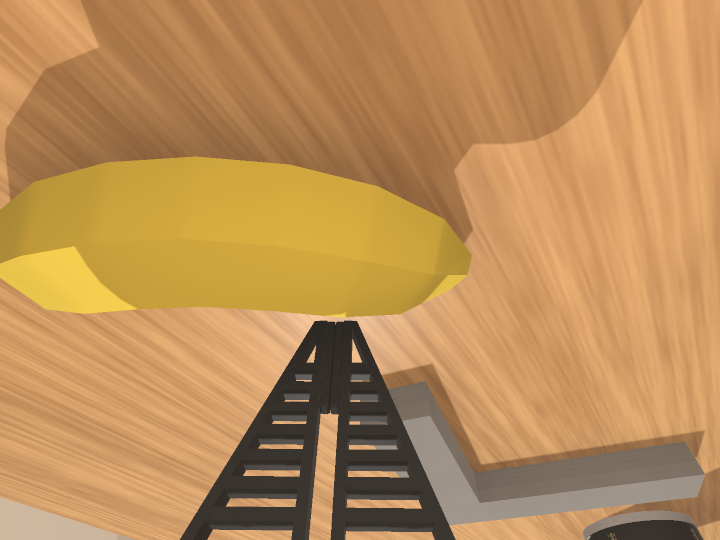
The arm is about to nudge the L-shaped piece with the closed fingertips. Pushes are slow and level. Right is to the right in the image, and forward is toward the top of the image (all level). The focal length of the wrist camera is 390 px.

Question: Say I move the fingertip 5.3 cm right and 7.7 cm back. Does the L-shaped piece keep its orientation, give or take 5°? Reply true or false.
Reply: true

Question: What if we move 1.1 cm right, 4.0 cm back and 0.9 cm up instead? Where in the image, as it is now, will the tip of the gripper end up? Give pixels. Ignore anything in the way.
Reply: (370, 419)
